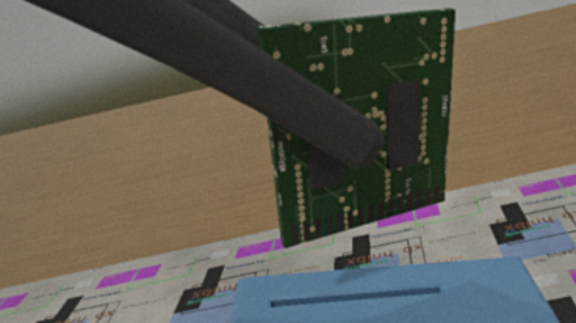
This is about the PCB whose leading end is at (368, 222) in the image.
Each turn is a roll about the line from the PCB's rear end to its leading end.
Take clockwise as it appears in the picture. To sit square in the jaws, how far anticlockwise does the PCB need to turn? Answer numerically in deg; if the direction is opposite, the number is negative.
-23.2

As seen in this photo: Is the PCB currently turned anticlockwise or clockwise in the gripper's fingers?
anticlockwise

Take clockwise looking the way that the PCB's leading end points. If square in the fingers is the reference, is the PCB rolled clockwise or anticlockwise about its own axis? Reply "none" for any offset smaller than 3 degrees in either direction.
anticlockwise
